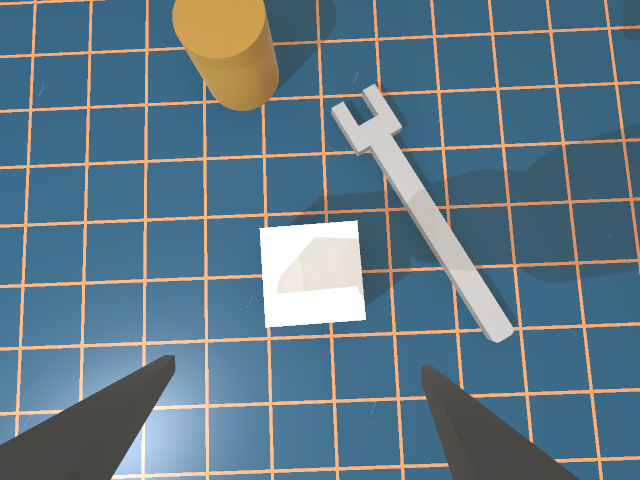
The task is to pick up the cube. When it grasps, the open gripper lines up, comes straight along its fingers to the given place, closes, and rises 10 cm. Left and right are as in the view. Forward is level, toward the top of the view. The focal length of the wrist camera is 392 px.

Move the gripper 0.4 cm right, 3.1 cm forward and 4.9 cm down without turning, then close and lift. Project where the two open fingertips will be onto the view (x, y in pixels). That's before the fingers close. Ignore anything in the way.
(220, 284) and (405, 291)

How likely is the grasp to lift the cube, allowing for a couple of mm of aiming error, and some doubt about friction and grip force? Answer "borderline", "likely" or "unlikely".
unlikely
